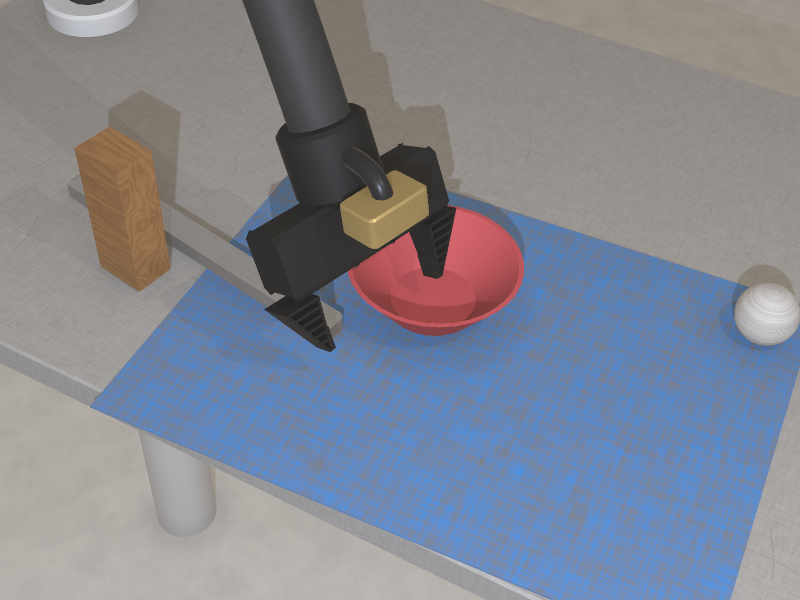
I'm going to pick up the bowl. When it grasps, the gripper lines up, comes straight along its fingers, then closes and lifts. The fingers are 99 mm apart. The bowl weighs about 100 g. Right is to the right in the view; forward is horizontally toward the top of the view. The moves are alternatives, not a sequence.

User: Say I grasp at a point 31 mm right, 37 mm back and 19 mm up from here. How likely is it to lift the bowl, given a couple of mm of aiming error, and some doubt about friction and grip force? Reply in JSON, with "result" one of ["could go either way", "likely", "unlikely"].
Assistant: {"result": "unlikely"}

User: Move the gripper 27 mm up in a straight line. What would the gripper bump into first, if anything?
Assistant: Nothing

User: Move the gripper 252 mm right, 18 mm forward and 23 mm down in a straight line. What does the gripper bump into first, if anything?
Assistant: The bowl
